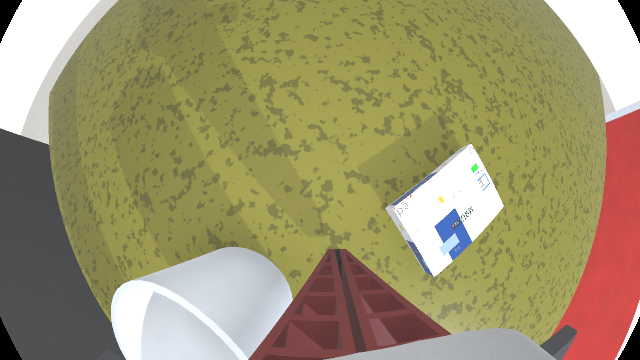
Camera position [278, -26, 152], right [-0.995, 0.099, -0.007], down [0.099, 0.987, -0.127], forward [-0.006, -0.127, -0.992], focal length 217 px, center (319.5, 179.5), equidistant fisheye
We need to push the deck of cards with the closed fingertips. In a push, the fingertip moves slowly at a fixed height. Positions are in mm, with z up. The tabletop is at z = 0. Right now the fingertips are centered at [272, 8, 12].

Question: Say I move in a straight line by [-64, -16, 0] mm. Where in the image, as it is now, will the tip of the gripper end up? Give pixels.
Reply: [424, 221]

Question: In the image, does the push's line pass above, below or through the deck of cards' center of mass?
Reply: Through it

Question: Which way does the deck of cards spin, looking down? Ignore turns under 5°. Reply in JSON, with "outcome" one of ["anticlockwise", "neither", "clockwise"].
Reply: {"outcome": "neither"}

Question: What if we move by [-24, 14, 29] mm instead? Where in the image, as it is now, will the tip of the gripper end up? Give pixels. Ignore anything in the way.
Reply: [385, 288]

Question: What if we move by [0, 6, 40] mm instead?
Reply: [343, 289]
